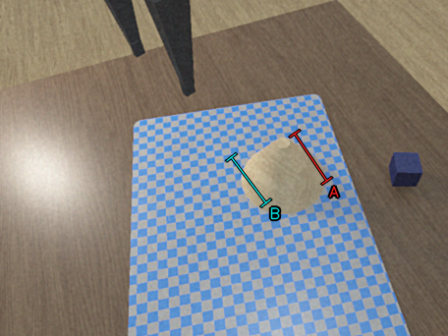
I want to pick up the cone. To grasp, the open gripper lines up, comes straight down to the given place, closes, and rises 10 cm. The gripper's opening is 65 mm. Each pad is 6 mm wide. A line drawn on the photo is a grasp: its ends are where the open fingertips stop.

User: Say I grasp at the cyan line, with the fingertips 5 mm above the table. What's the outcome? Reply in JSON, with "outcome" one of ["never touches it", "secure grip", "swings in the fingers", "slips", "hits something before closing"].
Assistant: {"outcome": "hits something before closing"}
